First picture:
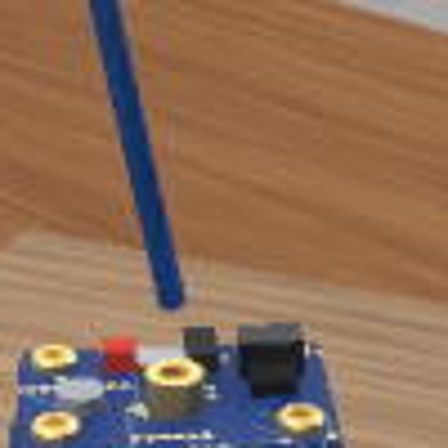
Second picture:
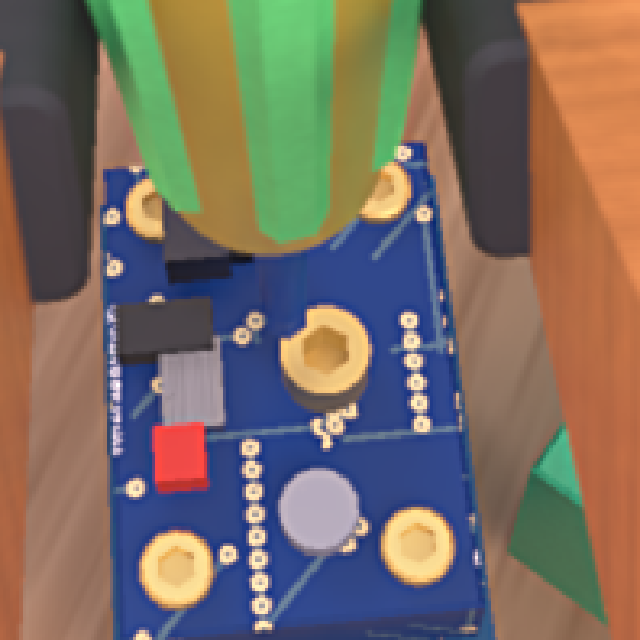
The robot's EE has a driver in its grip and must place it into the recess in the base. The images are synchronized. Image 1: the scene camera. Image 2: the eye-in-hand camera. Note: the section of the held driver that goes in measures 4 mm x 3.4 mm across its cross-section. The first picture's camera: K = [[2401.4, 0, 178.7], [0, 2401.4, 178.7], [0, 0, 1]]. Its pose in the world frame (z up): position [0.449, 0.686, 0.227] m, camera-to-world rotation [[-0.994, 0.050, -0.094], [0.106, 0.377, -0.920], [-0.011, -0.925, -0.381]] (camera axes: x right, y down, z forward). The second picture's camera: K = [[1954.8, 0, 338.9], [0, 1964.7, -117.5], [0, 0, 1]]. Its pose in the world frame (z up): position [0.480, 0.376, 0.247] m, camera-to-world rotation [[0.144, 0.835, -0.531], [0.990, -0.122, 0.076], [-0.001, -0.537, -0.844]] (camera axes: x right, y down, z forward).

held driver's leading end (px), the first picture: (173, 306)
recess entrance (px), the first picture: (174, 372)
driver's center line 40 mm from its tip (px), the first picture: (113, 45)
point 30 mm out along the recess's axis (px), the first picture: (171, 176)
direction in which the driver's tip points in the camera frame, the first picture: [0.20, 0.90, 0.38]
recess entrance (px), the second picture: (325, 349)
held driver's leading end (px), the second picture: (286, 318)
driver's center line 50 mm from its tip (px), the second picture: (275, 194)
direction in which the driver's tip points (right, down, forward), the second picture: [-0.01, 0.37, 0.93]
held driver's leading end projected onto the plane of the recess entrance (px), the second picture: (288, 351)
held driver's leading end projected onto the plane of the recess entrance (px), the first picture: (174, 361)

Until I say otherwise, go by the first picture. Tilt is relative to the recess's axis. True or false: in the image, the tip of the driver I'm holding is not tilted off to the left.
True

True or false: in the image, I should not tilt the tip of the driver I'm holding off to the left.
False

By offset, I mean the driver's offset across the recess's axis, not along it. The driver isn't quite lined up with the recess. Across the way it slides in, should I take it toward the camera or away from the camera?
toward

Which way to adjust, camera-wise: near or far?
Near.

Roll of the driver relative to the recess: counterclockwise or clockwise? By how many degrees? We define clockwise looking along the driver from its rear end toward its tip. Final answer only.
counterclockwise, 0.3°

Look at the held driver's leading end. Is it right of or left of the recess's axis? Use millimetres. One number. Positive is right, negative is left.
0.0
